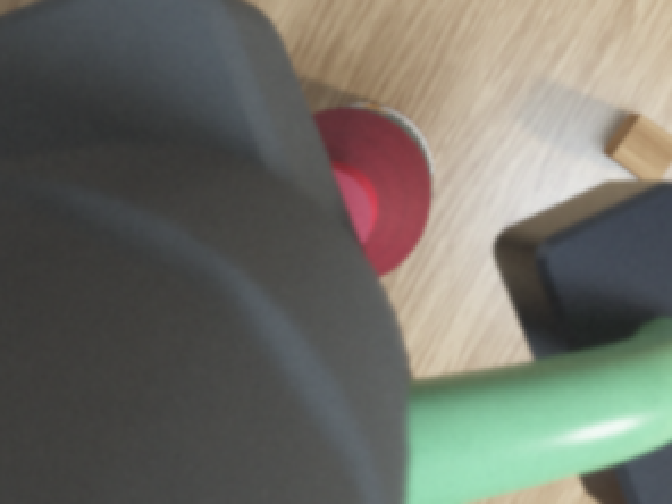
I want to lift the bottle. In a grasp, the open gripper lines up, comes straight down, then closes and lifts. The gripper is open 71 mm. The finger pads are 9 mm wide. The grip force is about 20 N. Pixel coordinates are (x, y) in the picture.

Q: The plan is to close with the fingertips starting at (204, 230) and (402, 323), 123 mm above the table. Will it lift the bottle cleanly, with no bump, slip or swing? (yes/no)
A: no
